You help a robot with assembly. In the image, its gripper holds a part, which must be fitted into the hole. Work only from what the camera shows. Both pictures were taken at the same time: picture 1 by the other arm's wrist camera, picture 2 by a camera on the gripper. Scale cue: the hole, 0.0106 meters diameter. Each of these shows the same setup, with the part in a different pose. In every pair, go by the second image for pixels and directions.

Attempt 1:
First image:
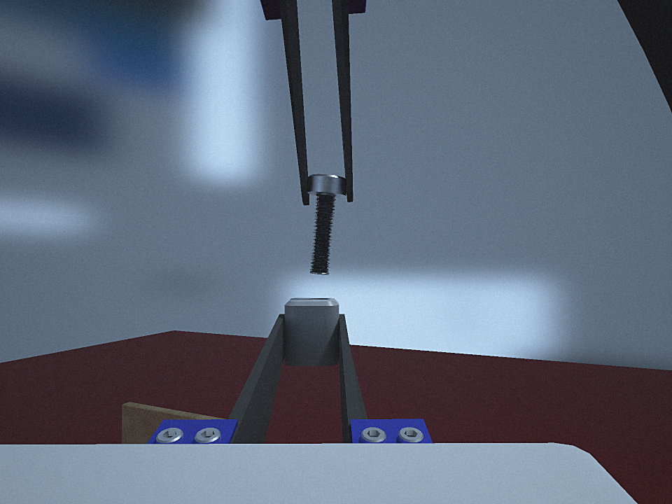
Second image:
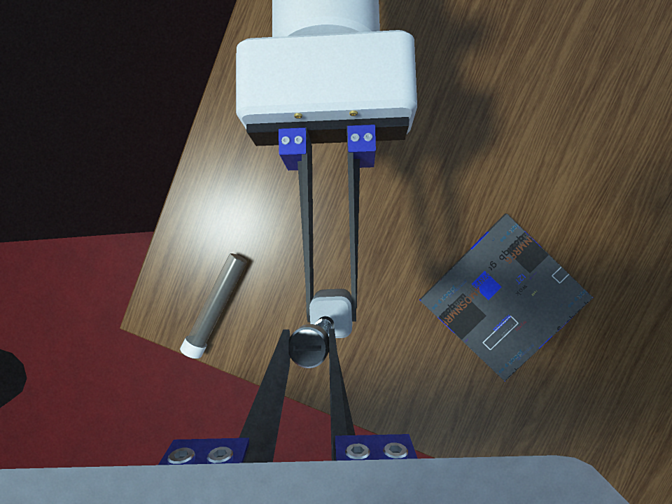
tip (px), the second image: [323, 327]
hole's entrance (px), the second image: [325, 324]
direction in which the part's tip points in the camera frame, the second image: [0.13, -0.04, 0.99]
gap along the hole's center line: 12 mm

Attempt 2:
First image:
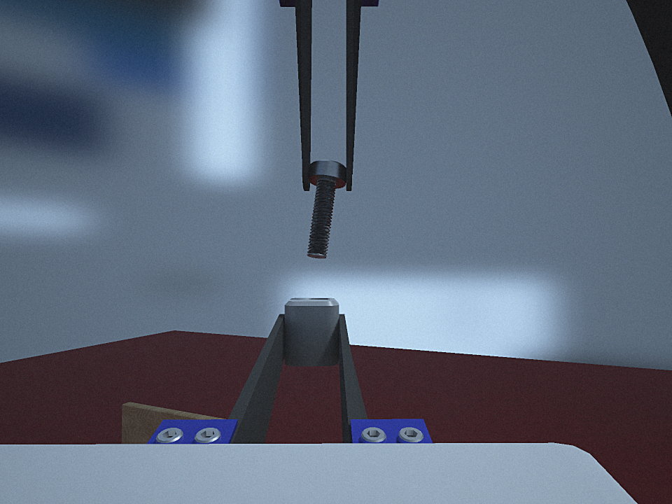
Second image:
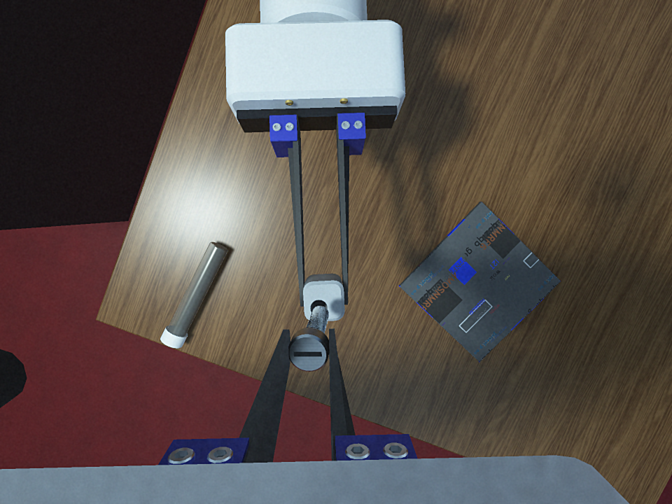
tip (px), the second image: [320, 313]
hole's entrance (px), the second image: [318, 308]
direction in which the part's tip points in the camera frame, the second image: [0.09, -0.27, 0.96]
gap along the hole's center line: 20 mm

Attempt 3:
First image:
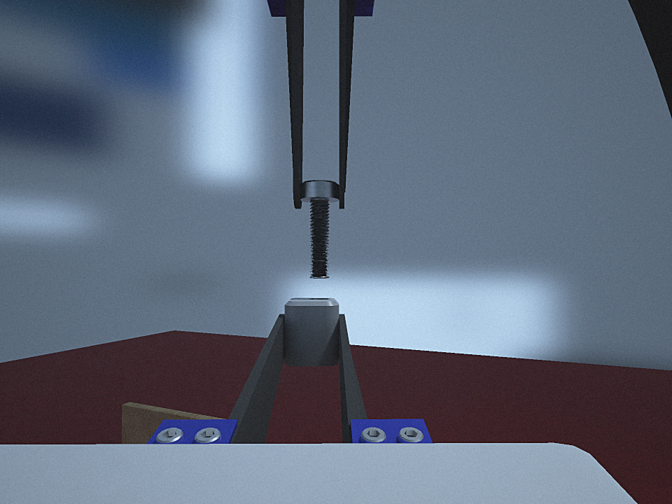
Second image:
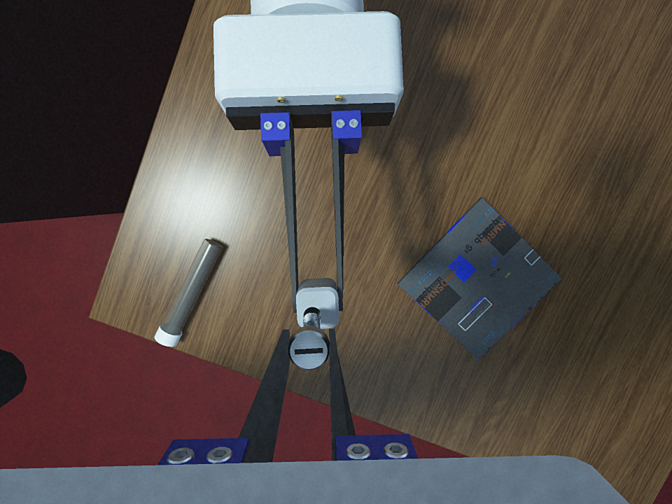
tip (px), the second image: [311, 320]
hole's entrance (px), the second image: [312, 315]
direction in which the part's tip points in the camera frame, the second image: [-0.03, -0.15, 0.99]
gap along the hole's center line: 10 mm

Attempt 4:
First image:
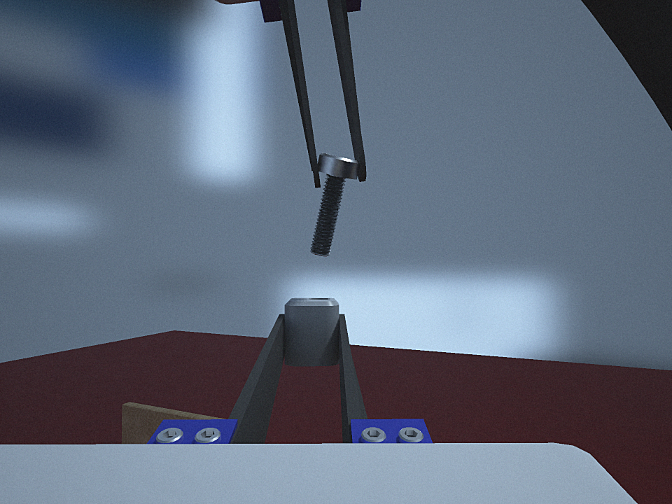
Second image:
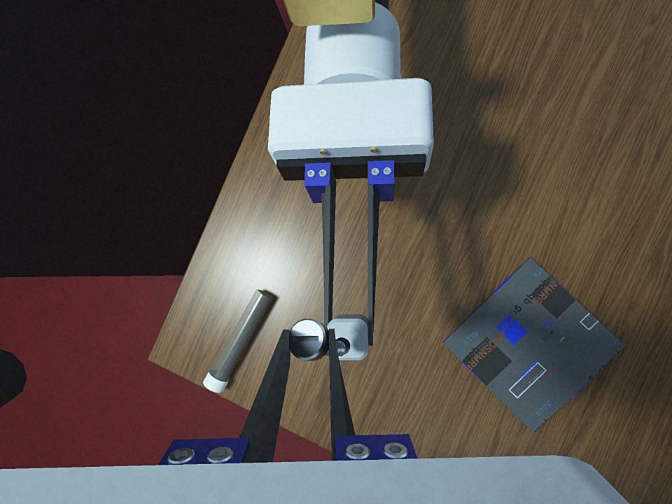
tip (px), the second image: [337, 349]
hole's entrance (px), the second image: [341, 346]
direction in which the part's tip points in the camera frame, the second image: [0.32, 0.30, 0.90]
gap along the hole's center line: 22 mm

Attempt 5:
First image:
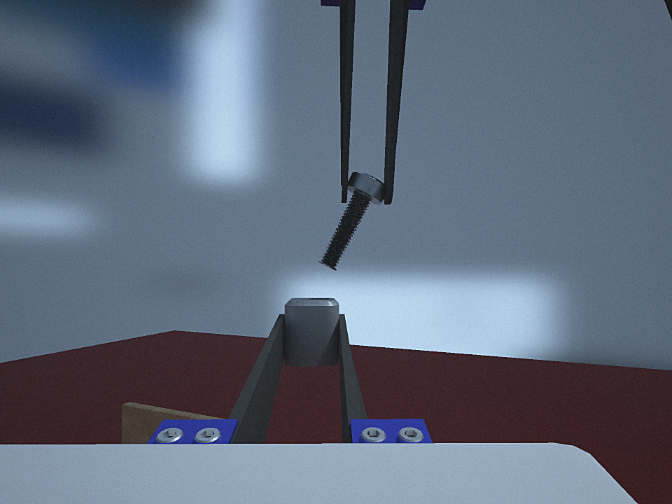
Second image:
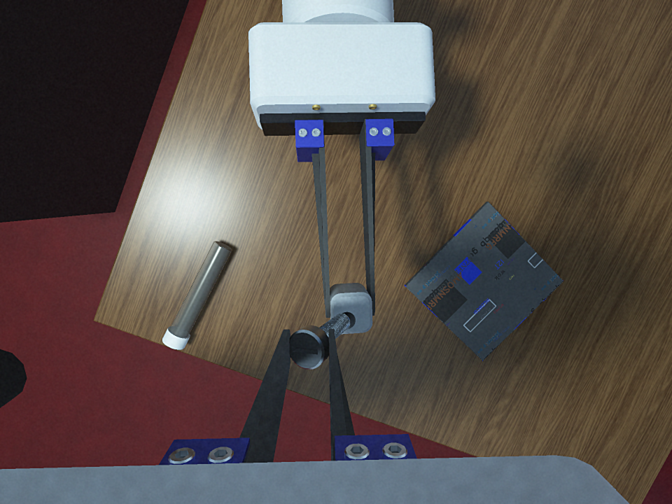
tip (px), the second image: [342, 321]
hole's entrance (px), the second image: [346, 320]
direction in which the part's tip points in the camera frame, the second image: [0.39, -0.15, 0.91]
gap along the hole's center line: 16 mm

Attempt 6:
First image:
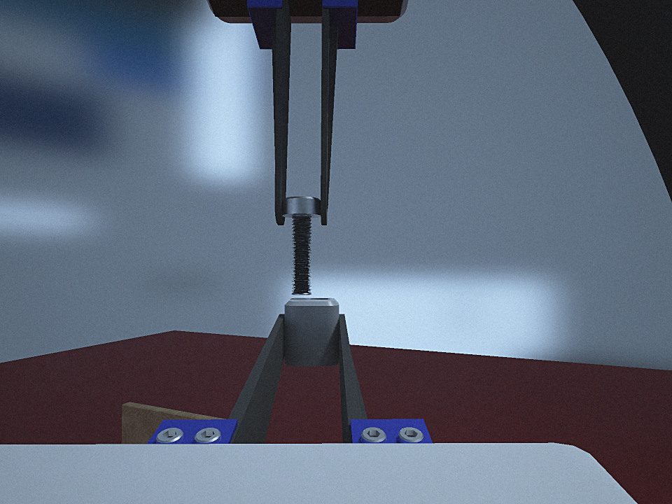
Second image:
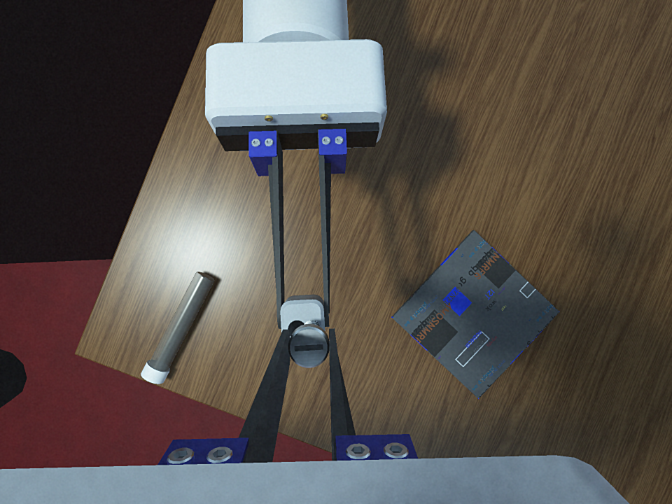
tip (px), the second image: [311, 328]
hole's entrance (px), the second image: [297, 329]
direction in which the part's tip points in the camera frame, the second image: [-0.03, -0.02, 1.00]
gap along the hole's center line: 2 mm
